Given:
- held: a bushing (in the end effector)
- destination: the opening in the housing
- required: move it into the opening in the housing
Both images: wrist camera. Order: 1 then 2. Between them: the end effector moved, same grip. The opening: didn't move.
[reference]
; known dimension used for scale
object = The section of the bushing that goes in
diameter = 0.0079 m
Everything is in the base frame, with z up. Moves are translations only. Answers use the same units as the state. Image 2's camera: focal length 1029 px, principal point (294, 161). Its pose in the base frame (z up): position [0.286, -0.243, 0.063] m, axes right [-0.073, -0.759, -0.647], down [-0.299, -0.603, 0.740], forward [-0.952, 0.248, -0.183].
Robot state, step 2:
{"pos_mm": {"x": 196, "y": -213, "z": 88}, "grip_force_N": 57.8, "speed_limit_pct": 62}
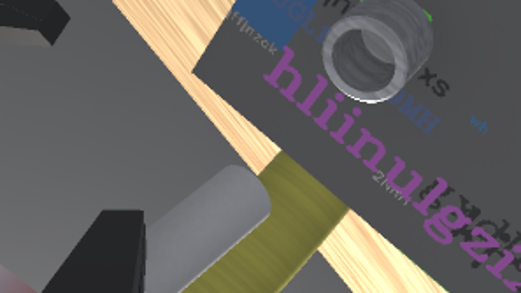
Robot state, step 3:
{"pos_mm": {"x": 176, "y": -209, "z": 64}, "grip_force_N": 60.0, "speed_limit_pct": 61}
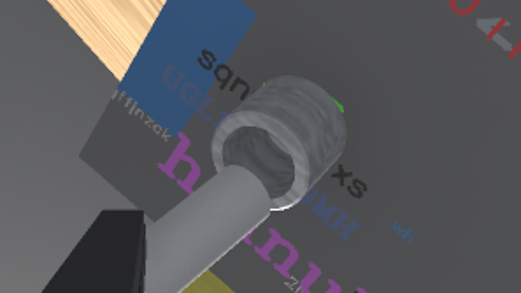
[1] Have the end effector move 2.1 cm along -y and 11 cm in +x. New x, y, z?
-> {"x": 286, "y": -230, "z": 64}
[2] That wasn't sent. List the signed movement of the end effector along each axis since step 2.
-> {"x": -20, "y": 4, "z": -24}
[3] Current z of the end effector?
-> 64
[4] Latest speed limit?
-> 61%
